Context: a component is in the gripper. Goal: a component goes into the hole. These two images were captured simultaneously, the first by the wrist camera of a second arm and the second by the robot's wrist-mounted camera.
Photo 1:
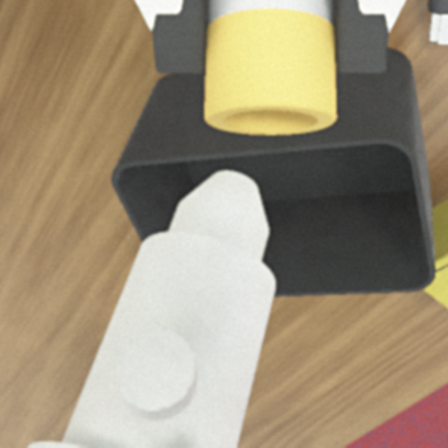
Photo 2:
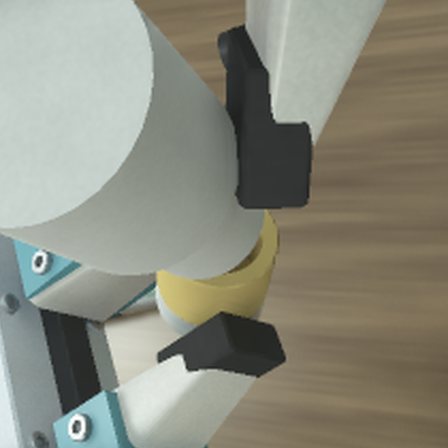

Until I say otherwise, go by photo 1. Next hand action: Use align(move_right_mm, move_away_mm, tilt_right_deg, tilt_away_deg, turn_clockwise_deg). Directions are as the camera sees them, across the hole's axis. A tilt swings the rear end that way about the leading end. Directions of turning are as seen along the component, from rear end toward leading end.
align(6.0, 1.5, 14, 26, 0)
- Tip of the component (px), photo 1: (234,185)
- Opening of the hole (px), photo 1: (270,121)
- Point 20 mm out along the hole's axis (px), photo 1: (270,239)
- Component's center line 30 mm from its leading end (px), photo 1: (176,365)
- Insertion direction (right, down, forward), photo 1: [0.00, -0.96, 0.28]
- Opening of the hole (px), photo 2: (219,235)
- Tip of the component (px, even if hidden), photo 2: (225,231)
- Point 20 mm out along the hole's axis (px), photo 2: (228,173)
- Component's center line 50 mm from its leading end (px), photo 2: (119,158)
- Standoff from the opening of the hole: 11 mm
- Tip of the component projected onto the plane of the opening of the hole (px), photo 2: (220,264)
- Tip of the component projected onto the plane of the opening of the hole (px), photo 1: (235,119)
